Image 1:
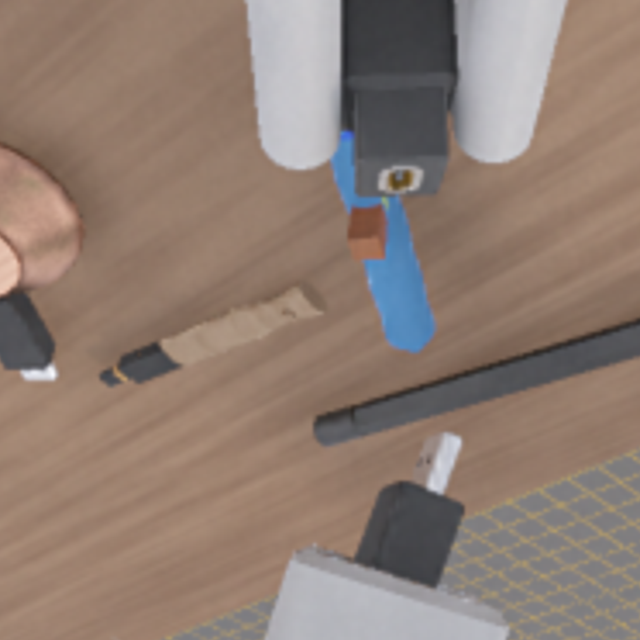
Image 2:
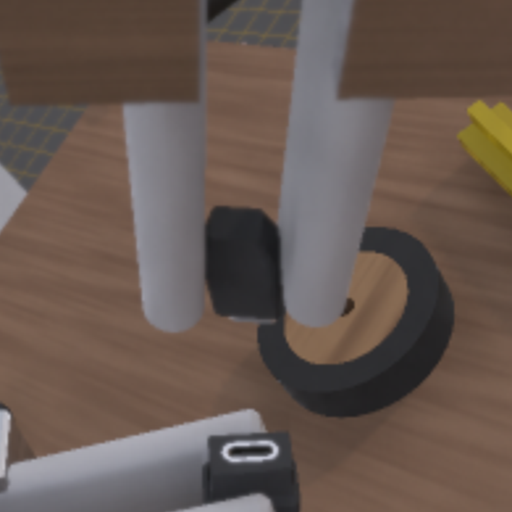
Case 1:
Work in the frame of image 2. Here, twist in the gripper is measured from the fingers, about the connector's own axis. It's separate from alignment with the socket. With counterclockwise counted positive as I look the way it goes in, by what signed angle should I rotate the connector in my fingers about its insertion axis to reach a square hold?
10°

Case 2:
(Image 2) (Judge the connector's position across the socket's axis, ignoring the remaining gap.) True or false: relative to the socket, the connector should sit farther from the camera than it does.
False

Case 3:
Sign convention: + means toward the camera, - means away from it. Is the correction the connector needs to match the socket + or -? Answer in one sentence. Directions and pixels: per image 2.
The correction is +.

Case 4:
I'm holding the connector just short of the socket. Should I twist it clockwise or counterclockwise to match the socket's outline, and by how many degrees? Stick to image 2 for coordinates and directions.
Counterclockwise, 12 degrees.

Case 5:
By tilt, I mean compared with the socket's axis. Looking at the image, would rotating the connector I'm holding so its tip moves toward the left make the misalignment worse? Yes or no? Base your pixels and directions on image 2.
No

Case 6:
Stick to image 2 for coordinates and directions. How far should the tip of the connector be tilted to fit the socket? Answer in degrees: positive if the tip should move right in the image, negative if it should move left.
-5°

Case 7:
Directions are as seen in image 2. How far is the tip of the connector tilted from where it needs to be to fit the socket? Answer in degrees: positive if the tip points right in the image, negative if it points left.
+5°

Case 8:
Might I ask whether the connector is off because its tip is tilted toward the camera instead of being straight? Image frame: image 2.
No
